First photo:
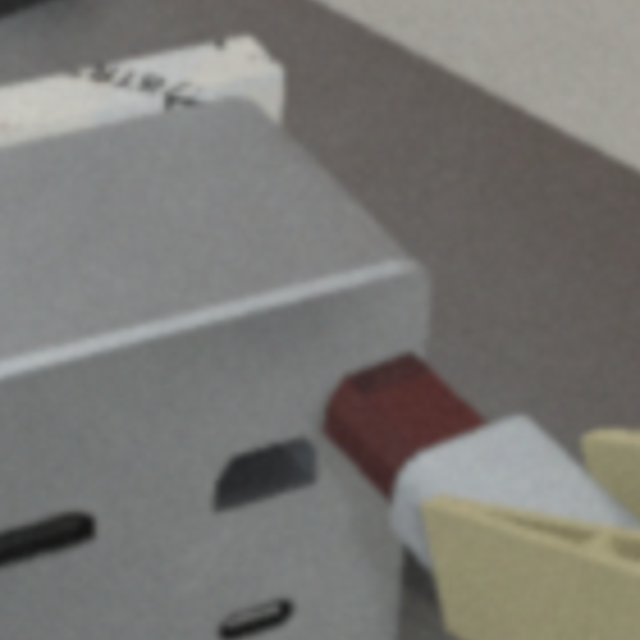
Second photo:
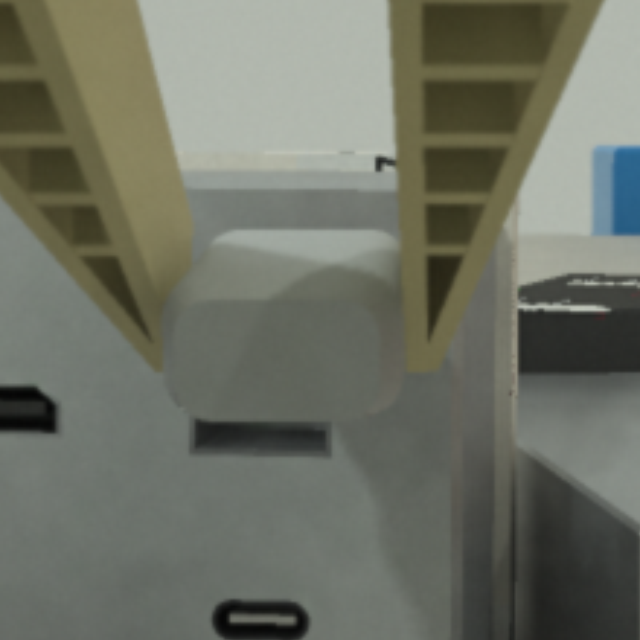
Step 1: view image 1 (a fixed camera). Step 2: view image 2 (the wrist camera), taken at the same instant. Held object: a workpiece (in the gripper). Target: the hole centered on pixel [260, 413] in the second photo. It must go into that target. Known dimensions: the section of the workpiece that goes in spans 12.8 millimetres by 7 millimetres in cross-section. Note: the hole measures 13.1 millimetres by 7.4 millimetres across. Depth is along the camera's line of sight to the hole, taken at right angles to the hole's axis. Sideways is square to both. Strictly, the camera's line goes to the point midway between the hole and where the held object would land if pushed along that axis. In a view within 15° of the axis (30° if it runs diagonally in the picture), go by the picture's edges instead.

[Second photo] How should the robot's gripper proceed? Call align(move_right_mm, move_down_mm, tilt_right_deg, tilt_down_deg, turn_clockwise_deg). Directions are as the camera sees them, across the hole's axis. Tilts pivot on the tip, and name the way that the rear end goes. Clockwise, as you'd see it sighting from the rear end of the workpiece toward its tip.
align(-7.2, 15.2, -6, -4, 0)
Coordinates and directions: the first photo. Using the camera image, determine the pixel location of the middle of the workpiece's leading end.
[373, 387]
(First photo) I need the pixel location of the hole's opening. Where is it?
[266, 472]
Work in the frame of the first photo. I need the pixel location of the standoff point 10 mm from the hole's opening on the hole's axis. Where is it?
[310, 525]
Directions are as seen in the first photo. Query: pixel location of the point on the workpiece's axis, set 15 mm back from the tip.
[459, 472]
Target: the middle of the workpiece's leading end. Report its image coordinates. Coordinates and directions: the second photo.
[316, 266]
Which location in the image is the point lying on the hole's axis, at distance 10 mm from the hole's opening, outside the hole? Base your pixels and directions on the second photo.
[240, 427]
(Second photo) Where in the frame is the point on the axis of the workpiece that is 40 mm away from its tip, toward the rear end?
[286, 338]
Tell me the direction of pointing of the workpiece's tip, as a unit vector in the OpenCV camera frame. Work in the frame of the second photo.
[-0.01, -0.15, 0.99]
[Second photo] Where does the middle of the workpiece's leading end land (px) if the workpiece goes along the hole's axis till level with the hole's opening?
[331, 260]
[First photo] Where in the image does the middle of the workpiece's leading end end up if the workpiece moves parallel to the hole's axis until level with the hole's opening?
[332, 343]
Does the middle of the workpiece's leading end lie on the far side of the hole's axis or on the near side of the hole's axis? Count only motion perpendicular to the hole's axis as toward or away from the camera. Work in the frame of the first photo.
Near side
